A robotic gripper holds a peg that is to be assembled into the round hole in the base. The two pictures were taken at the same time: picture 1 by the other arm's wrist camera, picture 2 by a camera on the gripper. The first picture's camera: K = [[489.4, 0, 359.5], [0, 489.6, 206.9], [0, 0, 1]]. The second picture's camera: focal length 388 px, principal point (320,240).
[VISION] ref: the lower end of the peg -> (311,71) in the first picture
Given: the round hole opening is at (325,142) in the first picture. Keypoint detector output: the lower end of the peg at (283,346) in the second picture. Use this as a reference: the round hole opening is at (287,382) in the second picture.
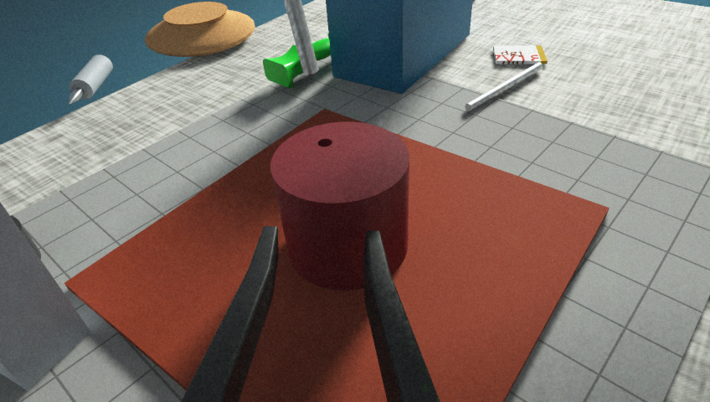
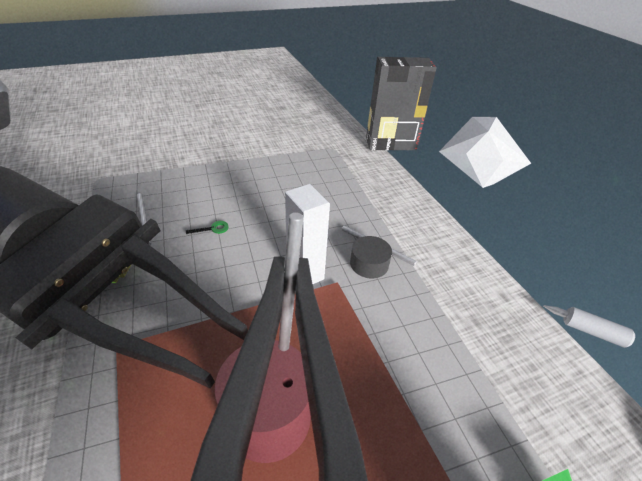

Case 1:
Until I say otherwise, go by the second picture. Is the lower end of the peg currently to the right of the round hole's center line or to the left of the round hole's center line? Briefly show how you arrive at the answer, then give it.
Tip at (283,346), round hole at (287,382)
Gap along the axis ≈ 28.7 mm
Pushed straight in, it lands at (285,377)
Its miss has a component of 2.6 px left
Scale that way ≈ 2.02 px/mm
Offset = 2.6 / 2.02 = 1.3 mm
So: left
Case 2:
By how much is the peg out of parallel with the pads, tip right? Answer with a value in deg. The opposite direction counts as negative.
-2
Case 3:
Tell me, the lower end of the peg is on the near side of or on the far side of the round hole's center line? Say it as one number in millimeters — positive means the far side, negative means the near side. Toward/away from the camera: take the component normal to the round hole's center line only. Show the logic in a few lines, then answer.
The second picture: tip at (283,346), round hole at (287,382)
The first picture: tip at (311,71), round hole at (325,142)
Let g be the gap along the axis, d the offset away from the second picture's camera, and s the offset to the right in the second picture
s ≈ -1.3 mm
In the second picture it looks 15.2 mm out along the axis: 0.45 g + 0.9 d + 0.01 s = 15.2
In the first picture it looks 22.7 mm out along the axis: 0.84 g - 0.27 d + 0.47 s = 22.7
Solving: g = 28.6 mm, d = 2.6 mm
So: 2.6
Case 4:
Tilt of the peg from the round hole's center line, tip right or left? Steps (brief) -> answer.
Tip at (283,346)
50 mm back along its center line: (291,262)
If it were straight, that would be at (280,272)
The difference has a component of 11.8 px right
At about 2.75 px/mm, that's 11.8 / 2.75 = 4.3 mm
Its tail end leans asin(4.3 / 50) = 5° that way, so its tip points left
So: left
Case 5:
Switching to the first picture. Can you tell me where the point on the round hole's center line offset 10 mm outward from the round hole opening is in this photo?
(322,118)
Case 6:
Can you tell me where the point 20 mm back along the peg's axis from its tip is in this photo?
(294,8)
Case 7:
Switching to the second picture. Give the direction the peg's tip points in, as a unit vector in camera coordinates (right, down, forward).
[-0.12, 0.79, 0.60]
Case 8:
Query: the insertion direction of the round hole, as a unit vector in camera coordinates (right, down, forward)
[-0.04, 0.73, 0.69]
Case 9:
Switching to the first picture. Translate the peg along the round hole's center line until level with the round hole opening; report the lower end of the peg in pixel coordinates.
(320,147)
